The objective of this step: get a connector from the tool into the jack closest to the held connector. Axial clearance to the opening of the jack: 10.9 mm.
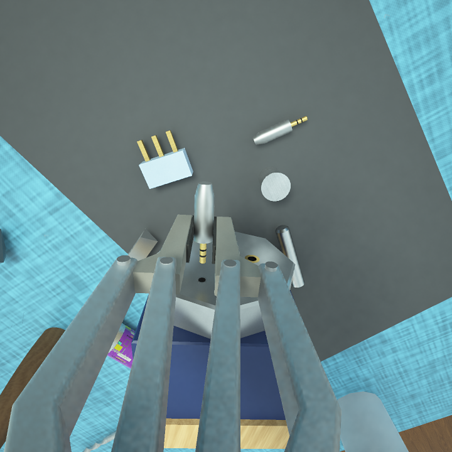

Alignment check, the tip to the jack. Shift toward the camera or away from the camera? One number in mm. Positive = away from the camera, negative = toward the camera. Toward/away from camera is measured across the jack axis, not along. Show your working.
Tip at (202, 262), jack at (202, 279)
Gap along the axis ≈ 10.9 mm
Pushed straight in, it lands at (202, 279)
Its miss has a component of 0.9 px away from the camera
Scale that way ≈ 1.08 px/mm
Offset = 0.9 / 1.08 = 0.8 mm
Final answer: -0.8

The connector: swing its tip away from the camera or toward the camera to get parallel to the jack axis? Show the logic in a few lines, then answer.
If it were straight, the connector would be seen about 57° from end-on
It's seen about 59° from end-on
Its back end leans 59 - 57 = 2° away from the camera, so its tip points toward the camera
Final answer: Away

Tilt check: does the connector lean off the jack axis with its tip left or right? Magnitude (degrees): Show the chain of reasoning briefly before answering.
Tip at (202, 262)
30 mm back along its center line: (204, 210)
If it were straight, that would be at (204, 211)
The difference has a component of 0.2 px left
At about 2.01 px/mm, that's 0.2 / 2.01 = 0.1 mm
Its back end leans asin(0.1 / 30) = 0° that way
Final answer: 0 deg

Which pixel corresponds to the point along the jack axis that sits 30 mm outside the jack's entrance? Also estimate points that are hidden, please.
(203, 231)

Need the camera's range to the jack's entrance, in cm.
15.5 cm

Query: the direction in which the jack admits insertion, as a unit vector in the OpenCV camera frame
[-0.07, 0.90, 0.42]

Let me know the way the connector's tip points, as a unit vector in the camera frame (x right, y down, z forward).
[-0.06, 0.92, 0.39]
